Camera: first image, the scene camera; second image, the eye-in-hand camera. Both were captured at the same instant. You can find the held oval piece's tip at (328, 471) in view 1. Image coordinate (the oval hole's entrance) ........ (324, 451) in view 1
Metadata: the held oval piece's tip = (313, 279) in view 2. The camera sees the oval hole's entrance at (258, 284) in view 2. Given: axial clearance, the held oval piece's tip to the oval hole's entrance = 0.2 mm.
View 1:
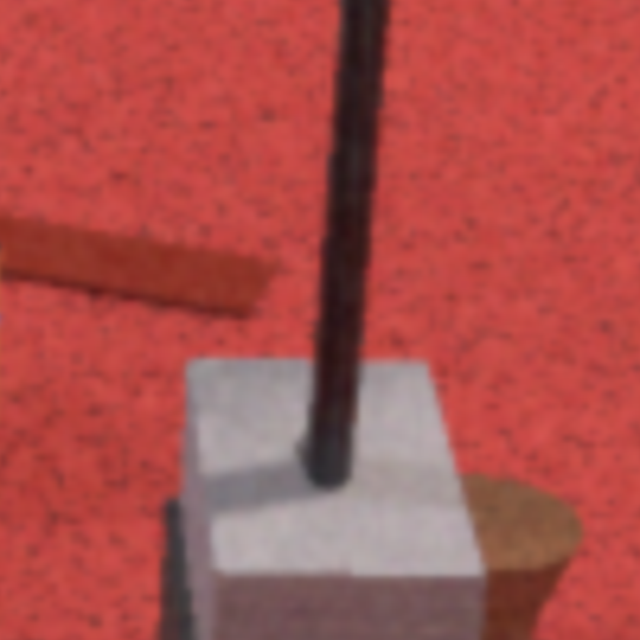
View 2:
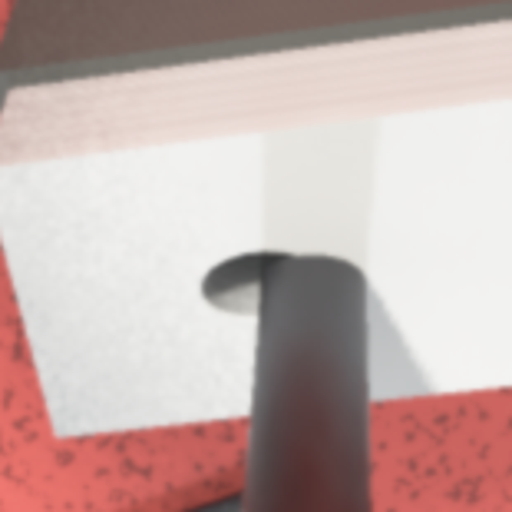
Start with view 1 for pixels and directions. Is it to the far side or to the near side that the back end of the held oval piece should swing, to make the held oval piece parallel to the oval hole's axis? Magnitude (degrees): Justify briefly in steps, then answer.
Leading end at (328, 471)
50 mm back along its center line: (359, 81)
If it were straight, that would be at (352, 83)
The difference has a component of 2.6 px to the far side
At about 3.07 px/mm, that's 2.6 / 3.07 = 0.8 mm
Its back end leans asin(0.8 / 50) = 1° that way, so its leading end points to the near side
Answer: 1° to the near side

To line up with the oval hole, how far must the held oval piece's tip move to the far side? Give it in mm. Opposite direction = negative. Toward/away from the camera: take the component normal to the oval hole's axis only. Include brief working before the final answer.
View 1: leading end at (328, 471), oval hole at (324, 451)
View 2: leading end at (313, 279), oval hole at (258, 284)
Let g be the gap along the axis, d the offset away from view 1's camera, and s the offset to the right in view 1
s ≈ 0.6 mm
In view 1 it looks -2.3 mm out along the axis: 0.89 g + 0.45 d = -2.3
In view 2 it looks 5.7 mm across the axis (right is positive): -1.0 d - 0.07 s = 5.7
Solving: g = 0.3 mm, d = -5.7 mm
Answer: +5.7

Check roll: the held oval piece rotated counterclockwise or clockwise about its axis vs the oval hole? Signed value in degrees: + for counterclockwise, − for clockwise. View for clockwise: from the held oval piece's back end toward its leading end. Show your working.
Across its leading end, its midline runs from (303, 469) to (352, 474)
Matched to the oval hole, that would run from (304, 470) to (352, 472)
So it's rolled about 7° clockwise
Answer: -7

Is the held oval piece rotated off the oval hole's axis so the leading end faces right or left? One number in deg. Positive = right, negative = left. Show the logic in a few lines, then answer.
Leading end at (328, 471)
50 mm back along its center line: (359, 81)
If it were straight, that would be at (352, 83)
The difference has a component of 6.2 px right
At about 8.62 px/mm, that's 6.2 / 8.62 = 0.7 mm
Its back end leans asin(0.7 / 50) = 1° that way, so its leading end points left
Answer: -1
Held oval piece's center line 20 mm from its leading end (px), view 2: (310, 375)
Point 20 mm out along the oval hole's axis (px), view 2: (254, 383)
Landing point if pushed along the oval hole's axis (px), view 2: (313, 278)
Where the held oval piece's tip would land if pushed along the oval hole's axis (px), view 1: (328, 473)

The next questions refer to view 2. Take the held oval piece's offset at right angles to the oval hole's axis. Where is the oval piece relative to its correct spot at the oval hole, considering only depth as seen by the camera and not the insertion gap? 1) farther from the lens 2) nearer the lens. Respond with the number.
2

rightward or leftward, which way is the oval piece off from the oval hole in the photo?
rightward

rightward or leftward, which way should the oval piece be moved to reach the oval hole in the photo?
leftward
